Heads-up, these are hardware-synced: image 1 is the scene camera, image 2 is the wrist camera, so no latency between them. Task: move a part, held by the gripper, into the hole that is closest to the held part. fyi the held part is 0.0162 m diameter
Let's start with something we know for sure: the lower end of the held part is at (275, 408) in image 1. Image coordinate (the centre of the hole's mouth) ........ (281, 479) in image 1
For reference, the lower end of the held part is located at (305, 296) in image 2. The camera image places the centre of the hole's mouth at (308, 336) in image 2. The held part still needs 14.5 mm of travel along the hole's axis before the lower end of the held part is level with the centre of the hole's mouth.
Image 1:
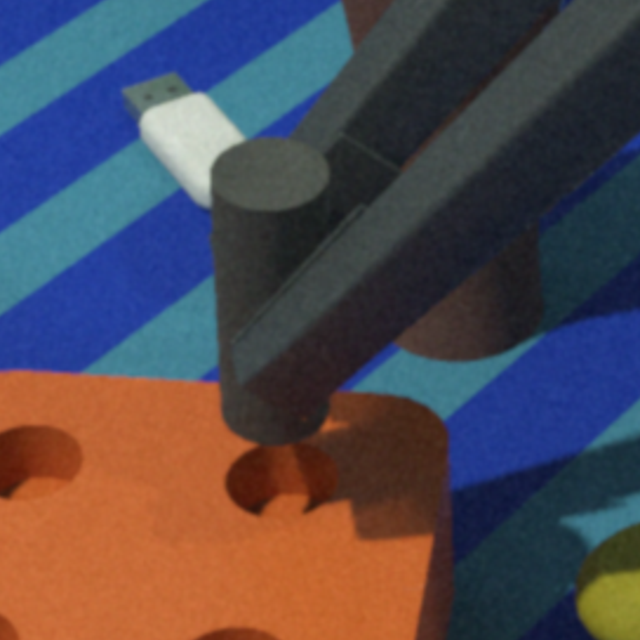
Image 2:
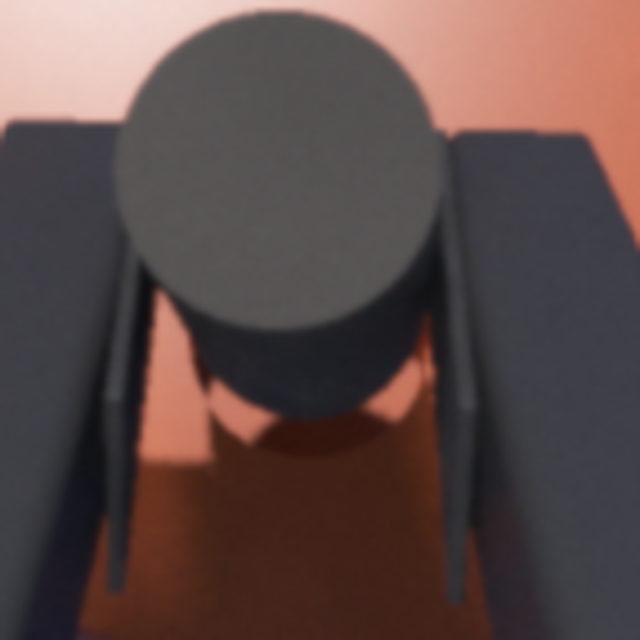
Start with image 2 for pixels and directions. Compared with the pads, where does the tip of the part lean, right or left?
right

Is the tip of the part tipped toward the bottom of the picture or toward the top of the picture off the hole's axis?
up

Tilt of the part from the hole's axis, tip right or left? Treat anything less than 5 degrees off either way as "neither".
neither

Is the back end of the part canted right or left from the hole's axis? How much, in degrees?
left, 2.4 degrees
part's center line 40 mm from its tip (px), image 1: (269, 191)
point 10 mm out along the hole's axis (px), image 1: (277, 429)
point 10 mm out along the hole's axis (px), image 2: (310, 310)
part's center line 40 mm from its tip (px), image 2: (280, 177)
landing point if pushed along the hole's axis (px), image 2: (303, 335)
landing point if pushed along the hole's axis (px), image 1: (281, 480)
